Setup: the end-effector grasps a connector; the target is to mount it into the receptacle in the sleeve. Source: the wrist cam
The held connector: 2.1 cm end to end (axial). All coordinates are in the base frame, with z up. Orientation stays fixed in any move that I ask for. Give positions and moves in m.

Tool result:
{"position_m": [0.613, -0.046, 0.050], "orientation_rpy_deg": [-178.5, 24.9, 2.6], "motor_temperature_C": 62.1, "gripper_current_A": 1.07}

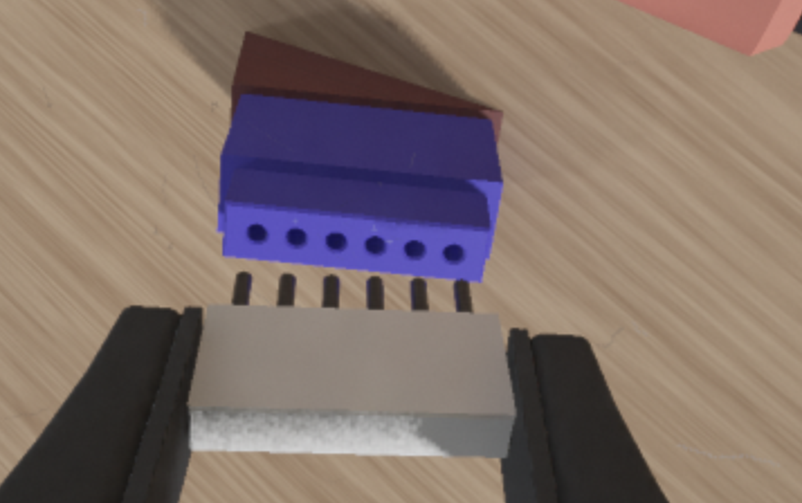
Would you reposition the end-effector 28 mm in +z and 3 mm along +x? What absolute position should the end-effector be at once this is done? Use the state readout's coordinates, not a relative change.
[0.616, -0.046, 0.078]
